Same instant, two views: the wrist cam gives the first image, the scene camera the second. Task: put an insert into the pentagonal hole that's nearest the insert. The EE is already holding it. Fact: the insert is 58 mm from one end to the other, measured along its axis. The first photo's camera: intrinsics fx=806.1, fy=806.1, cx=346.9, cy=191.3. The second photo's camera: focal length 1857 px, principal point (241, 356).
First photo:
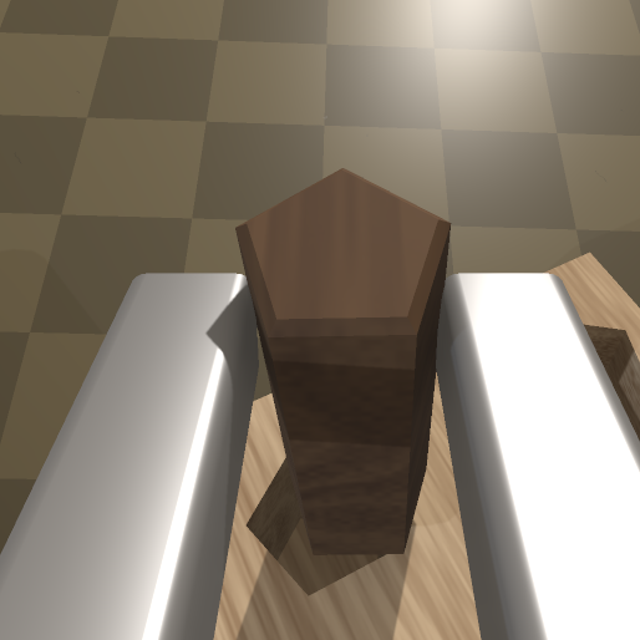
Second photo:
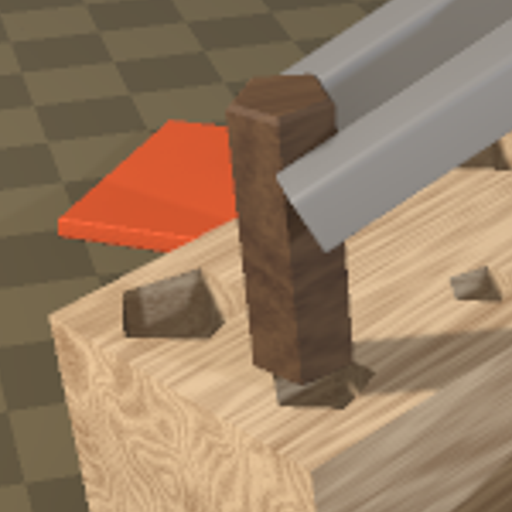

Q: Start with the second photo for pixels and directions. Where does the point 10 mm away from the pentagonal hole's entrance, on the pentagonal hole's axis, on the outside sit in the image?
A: (315, 338)
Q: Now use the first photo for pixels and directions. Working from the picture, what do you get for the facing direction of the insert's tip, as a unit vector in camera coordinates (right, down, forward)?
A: [0.03, 0.66, 0.75]
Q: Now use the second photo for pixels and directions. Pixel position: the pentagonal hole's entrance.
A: (320, 381)
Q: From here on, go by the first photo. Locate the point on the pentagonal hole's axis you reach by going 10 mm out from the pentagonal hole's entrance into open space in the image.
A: (321, 485)
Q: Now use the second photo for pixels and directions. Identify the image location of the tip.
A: (304, 359)
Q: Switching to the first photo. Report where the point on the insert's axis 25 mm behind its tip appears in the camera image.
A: (353, 416)
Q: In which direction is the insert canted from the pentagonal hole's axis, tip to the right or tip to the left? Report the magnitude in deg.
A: 2 degrees right
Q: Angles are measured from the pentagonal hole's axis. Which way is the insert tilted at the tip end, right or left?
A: Right
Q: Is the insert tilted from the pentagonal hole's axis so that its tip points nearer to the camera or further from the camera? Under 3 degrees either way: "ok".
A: ok
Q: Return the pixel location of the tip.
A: (358, 495)
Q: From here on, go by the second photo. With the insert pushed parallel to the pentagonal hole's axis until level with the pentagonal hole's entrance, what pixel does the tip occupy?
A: (306, 370)
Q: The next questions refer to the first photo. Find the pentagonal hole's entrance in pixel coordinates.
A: (323, 513)
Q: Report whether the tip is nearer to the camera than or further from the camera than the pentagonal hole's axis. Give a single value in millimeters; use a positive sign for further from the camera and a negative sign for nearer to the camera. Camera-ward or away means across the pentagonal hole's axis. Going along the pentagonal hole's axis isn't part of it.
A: 1.5
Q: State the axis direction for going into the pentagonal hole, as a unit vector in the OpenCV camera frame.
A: [0.00, 0.67, 0.74]
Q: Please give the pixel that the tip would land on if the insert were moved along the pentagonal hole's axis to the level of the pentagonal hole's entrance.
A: (357, 502)
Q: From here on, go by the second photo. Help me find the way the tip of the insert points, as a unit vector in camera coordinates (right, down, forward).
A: [0.09, 0.82, 0.57]
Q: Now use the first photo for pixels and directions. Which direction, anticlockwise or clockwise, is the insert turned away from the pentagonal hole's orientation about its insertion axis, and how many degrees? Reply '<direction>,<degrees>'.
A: clockwise,27
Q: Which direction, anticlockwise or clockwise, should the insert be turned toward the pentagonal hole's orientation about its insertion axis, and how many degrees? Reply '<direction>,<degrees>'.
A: anticlockwise,27
